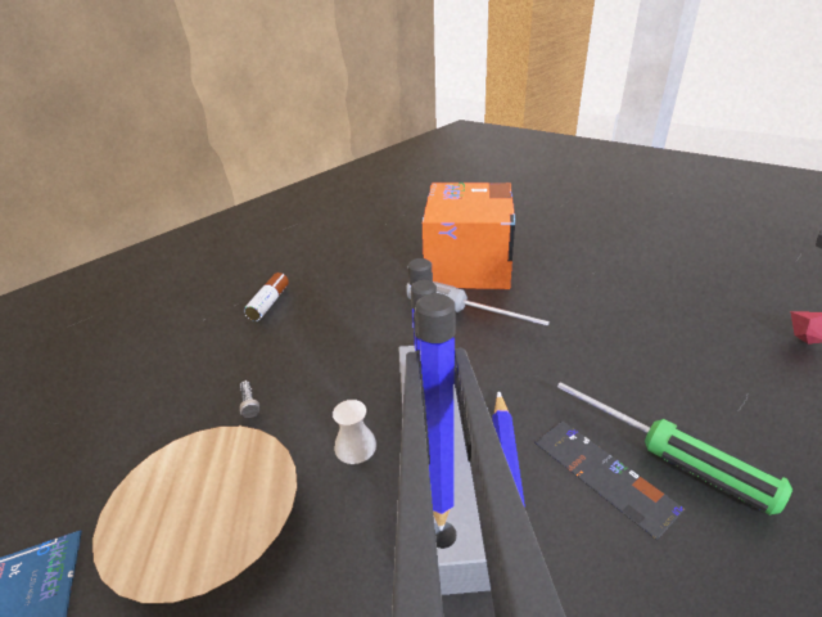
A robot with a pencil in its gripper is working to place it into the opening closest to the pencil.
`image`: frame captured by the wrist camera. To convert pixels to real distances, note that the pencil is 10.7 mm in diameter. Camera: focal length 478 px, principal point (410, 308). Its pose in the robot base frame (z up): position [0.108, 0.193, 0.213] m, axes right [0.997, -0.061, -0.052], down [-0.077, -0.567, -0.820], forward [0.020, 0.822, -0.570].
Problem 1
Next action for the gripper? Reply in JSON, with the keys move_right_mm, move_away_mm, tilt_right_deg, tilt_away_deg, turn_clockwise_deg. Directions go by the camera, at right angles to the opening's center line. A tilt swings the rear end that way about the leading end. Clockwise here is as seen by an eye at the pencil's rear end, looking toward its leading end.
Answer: {"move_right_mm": 0.5, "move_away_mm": 2.9, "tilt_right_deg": 0, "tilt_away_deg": 0, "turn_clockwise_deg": 0}
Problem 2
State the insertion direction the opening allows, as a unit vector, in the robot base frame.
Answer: [0.00, 0.00, -1.00]
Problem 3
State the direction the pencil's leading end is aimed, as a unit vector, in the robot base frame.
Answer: [0.00, 0.00, -1.00]
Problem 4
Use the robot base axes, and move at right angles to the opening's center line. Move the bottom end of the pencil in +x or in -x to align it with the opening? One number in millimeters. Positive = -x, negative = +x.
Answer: -1
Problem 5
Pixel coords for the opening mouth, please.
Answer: (442, 534)
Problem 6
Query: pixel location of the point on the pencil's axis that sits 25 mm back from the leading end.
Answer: (440, 490)
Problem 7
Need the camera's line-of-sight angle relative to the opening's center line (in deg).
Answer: 30
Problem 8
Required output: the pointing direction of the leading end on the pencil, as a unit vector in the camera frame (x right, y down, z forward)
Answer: [0.05, 0.82, 0.57]
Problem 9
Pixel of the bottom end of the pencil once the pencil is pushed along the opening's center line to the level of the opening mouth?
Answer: (441, 541)
